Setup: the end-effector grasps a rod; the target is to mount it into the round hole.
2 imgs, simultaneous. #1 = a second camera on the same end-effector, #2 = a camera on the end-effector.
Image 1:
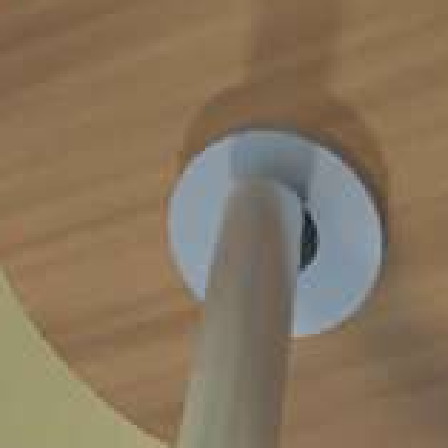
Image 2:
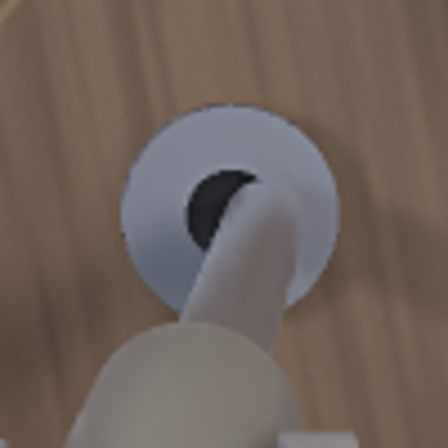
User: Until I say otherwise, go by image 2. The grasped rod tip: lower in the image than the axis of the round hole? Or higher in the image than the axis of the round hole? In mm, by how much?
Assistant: Lower, 0.1 mm
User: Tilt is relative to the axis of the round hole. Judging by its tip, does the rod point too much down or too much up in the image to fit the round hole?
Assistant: up
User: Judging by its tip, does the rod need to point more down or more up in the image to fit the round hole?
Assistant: down
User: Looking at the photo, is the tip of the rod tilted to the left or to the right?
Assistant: To the right.
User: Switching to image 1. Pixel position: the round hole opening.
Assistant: [273, 235]
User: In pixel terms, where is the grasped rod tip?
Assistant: [262, 210]
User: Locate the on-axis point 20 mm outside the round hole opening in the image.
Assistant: [207, 328]
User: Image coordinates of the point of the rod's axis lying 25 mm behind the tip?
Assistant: [237, 387]
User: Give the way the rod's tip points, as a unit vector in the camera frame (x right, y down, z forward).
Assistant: [0.08, -0.46, 0.89]
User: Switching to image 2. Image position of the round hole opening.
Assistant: [231, 215]
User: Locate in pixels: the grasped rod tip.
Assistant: [267, 218]
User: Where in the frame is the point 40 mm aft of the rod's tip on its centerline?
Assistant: [205, 396]
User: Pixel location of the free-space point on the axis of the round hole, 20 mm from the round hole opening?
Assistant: [257, 256]
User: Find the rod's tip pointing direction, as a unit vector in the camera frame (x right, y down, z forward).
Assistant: [0.15, -0.12, 0.98]
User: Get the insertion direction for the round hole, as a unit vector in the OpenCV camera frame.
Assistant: [-0.08, 0.03, 1.00]
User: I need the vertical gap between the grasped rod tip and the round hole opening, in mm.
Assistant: 1.7 mm
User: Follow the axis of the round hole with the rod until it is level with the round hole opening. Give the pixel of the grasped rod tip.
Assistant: [264, 215]
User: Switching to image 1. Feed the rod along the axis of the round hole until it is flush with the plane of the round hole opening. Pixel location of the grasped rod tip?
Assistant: [267, 203]
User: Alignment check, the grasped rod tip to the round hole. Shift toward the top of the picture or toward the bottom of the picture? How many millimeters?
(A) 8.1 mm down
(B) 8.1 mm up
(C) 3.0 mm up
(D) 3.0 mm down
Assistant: D
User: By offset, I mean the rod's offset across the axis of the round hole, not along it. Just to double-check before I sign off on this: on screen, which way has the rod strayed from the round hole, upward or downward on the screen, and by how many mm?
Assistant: Upward, 3.0 mm
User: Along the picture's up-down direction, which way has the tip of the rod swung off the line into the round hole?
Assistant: Upward
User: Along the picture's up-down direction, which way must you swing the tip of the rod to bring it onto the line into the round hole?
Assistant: Downward
